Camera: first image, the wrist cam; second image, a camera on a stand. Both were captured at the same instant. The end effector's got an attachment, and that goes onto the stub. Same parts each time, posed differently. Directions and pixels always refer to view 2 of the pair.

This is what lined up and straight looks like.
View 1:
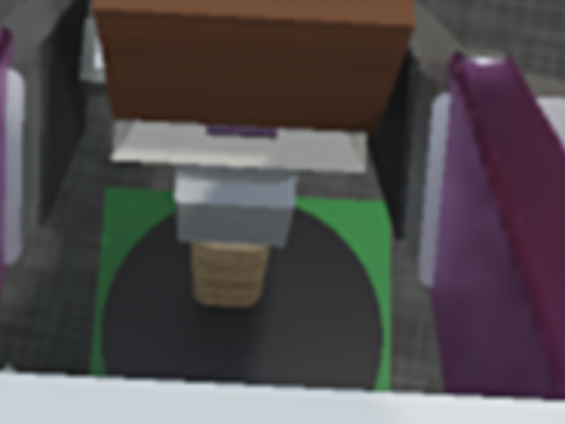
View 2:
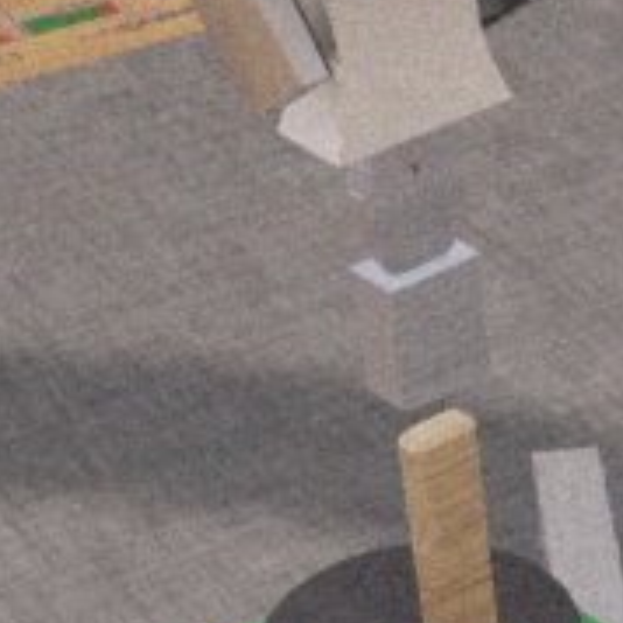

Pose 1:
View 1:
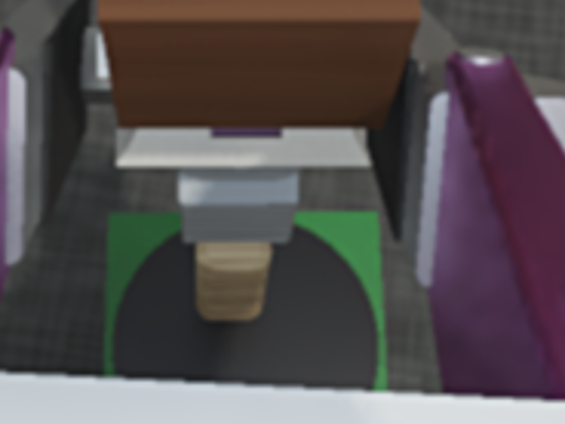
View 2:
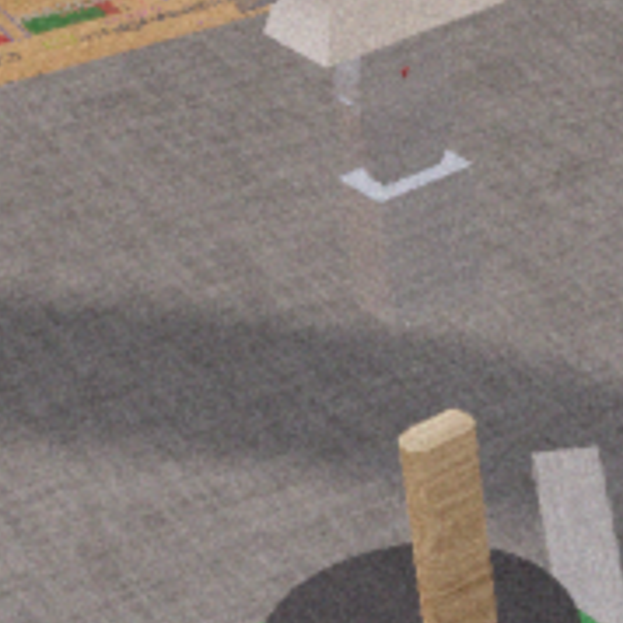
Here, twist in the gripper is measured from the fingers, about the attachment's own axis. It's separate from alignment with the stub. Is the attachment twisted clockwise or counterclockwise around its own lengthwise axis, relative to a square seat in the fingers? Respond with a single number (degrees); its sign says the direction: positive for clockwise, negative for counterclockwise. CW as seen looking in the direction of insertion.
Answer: -3

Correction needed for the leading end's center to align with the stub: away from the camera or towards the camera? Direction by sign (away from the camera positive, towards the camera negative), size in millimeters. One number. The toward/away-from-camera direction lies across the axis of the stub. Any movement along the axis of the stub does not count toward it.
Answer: 0

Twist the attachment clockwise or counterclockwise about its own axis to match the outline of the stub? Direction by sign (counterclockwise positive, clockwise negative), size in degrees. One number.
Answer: 0

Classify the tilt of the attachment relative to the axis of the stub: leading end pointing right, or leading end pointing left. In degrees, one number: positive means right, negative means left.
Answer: 0
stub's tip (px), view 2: [435, 423]

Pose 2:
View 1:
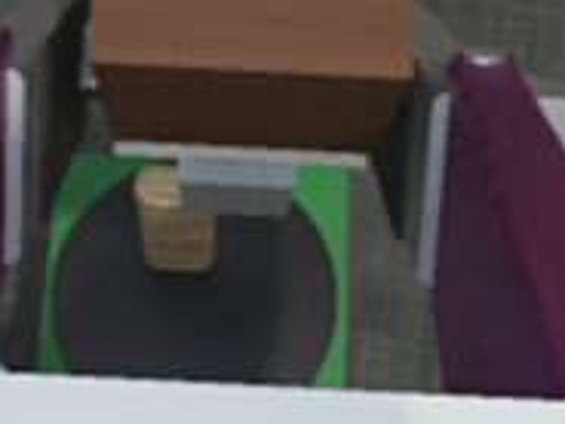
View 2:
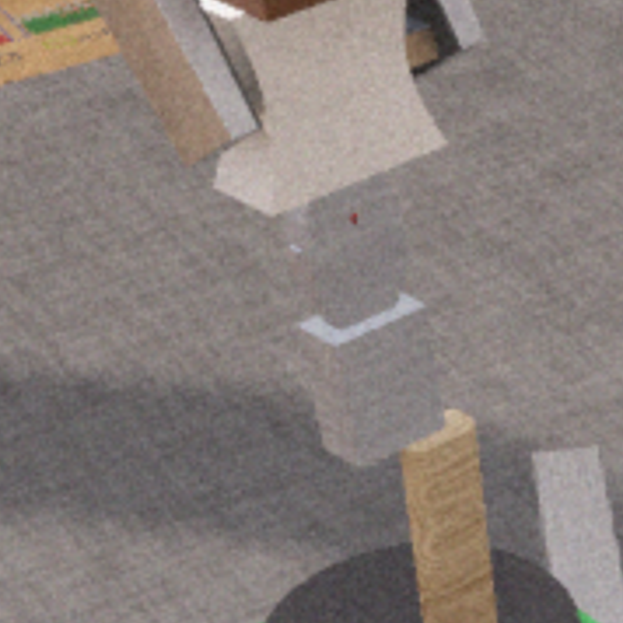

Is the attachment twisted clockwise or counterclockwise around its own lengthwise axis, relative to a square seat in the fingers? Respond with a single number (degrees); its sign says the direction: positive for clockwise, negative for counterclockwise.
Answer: 0

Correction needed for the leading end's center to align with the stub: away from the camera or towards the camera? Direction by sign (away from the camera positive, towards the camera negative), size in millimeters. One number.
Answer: 6

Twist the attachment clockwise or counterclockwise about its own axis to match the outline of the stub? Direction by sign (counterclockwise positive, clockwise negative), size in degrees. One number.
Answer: 0

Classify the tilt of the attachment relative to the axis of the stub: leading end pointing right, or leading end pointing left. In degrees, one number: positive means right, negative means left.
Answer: 3
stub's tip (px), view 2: [435, 423]

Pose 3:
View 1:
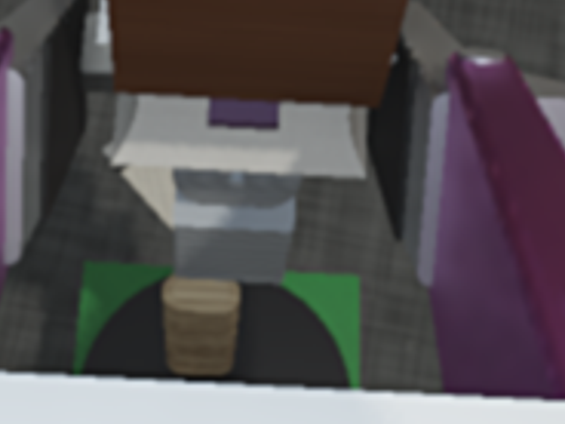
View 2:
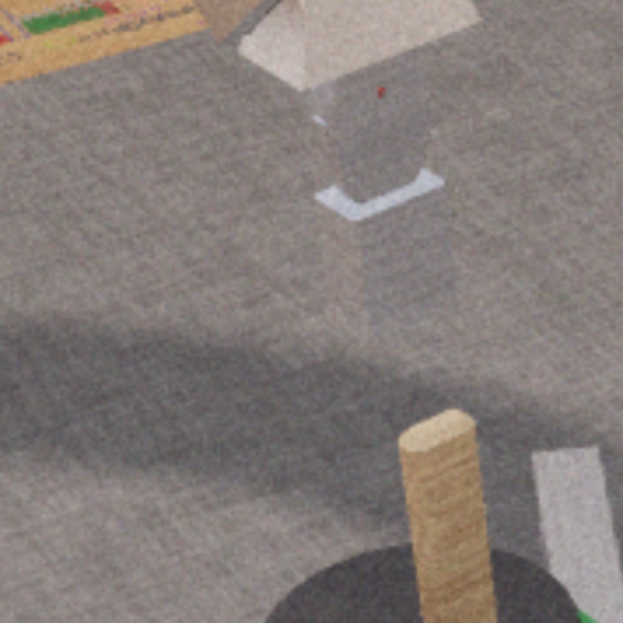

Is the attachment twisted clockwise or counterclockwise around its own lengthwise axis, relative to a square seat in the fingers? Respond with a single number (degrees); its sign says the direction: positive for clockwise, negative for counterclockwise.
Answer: 0

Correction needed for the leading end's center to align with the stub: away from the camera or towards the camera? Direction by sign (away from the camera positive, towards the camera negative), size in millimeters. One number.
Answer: 2

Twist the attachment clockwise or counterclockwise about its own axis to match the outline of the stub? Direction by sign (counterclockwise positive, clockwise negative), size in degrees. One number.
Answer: 0

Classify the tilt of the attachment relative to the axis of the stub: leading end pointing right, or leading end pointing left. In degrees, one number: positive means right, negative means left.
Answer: -1
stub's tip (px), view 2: [435, 423]

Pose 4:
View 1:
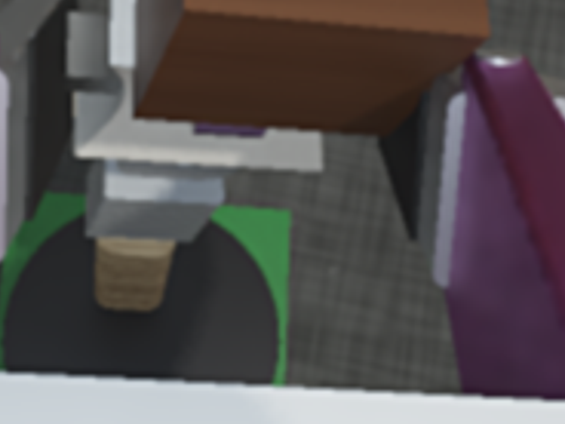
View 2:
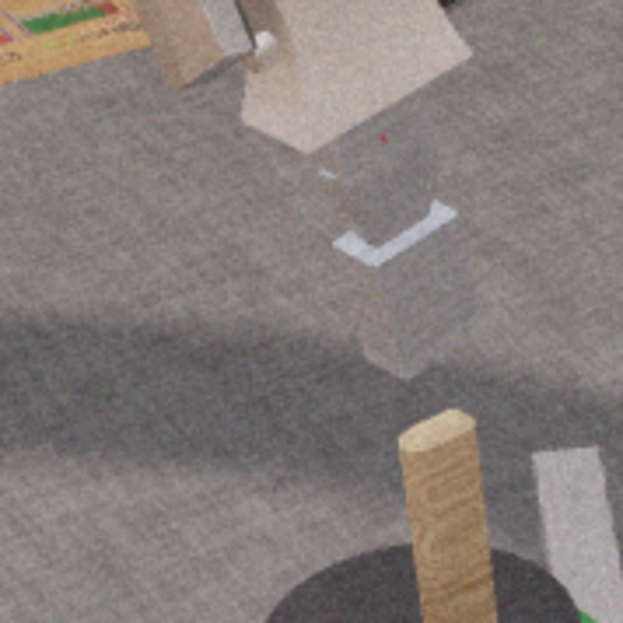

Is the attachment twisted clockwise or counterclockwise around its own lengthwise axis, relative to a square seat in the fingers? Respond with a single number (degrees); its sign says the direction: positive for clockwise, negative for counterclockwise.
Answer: -3

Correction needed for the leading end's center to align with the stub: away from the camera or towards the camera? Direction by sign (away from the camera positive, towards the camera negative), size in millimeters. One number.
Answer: 0

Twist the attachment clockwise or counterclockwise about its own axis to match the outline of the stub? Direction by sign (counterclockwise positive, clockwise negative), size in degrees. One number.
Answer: -3

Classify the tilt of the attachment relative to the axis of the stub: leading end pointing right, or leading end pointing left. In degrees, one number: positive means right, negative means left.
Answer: 6
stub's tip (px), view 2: [435, 423]

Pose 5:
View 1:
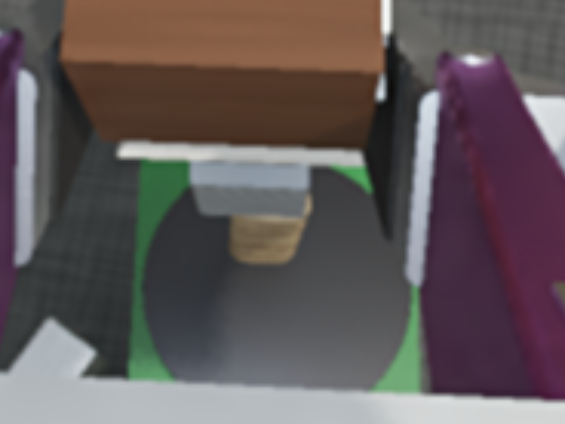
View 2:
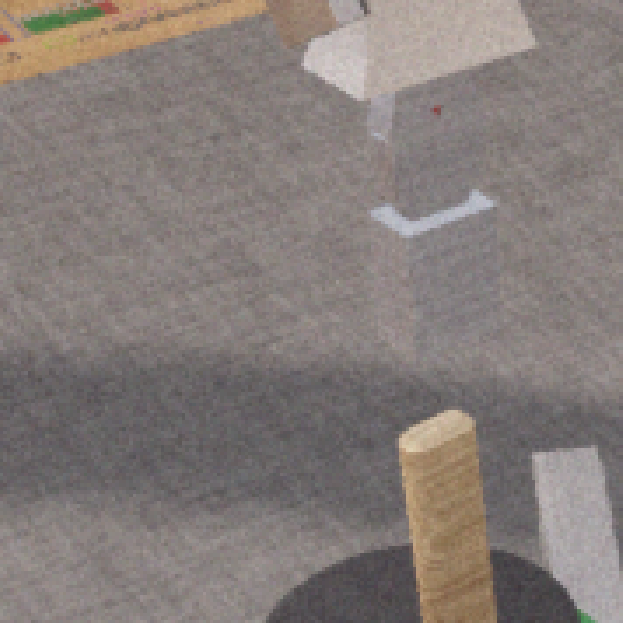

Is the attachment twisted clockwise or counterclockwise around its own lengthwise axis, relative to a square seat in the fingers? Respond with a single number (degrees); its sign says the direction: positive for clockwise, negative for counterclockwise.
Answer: 0

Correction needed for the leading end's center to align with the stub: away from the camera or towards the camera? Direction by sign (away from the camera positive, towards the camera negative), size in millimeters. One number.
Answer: -3

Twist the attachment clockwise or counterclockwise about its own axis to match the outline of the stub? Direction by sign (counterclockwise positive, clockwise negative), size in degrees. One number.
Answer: 1

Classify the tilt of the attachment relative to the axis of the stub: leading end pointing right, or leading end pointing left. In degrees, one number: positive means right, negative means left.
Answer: -3
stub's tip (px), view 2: [435, 423]
